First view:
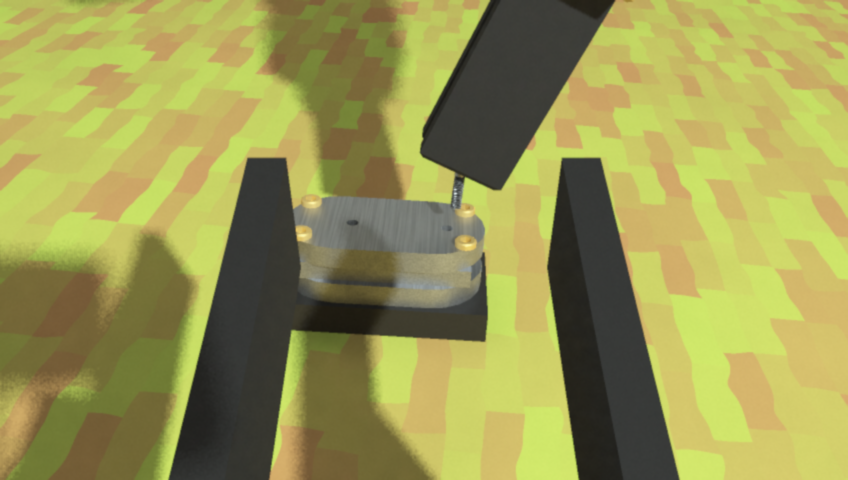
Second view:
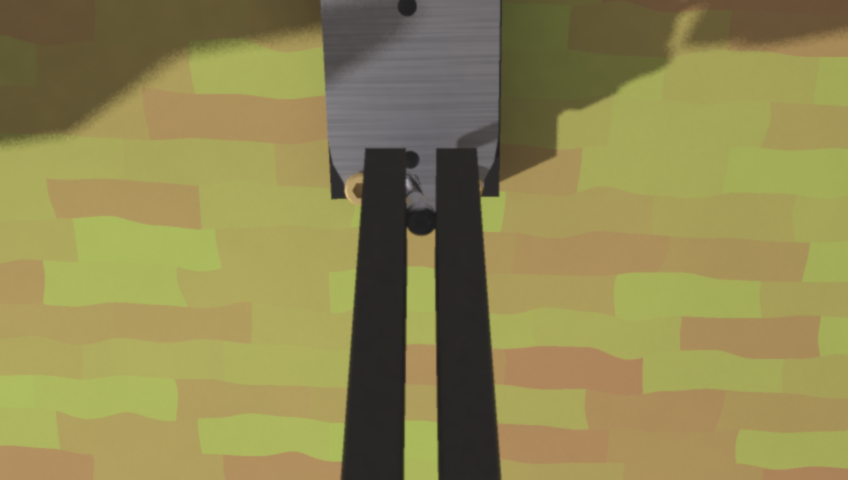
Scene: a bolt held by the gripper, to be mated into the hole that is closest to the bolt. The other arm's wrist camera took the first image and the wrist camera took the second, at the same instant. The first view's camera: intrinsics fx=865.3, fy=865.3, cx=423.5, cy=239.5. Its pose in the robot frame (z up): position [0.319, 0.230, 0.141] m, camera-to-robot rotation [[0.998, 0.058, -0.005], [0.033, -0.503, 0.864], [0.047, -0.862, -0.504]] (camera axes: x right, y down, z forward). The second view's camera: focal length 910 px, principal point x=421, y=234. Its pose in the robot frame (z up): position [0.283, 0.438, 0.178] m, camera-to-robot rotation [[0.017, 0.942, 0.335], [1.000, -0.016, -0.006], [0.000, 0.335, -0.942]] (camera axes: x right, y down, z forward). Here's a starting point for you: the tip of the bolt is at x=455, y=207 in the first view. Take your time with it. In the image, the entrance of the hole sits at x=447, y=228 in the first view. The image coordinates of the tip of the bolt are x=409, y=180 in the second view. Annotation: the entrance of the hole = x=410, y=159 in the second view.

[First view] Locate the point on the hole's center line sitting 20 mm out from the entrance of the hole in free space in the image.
x=451, y=161
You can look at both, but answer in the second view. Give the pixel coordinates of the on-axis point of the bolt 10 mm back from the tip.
x=416, y=202
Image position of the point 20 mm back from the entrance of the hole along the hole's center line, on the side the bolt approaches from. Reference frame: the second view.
x=408, y=193
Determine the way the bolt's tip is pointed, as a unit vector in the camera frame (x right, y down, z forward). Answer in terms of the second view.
[-0.11, -0.39, 0.91]
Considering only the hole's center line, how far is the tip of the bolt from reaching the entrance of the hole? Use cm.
0.6 cm
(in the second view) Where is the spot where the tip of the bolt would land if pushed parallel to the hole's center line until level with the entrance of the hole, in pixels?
x=410, y=170
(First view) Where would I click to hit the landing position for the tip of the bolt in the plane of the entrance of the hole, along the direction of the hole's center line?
x=453, y=228
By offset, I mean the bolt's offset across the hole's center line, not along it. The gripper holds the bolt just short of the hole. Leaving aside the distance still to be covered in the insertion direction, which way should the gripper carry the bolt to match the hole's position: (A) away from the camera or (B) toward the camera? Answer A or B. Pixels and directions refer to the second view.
B
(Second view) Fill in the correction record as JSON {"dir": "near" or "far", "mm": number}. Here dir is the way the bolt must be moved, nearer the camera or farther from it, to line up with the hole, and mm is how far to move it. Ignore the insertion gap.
{"dir": "near", "mm": 2}
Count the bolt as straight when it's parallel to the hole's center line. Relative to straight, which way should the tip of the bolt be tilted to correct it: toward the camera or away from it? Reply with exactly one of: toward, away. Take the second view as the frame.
away
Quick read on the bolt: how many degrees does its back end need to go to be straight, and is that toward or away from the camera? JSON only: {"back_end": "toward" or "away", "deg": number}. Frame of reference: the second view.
{"back_end": "toward", "deg": 3}
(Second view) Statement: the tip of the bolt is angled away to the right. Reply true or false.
false
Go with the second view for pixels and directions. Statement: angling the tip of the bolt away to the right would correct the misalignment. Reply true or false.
true
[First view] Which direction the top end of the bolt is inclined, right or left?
It is inclined to the right.
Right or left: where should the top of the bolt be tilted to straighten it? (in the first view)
left
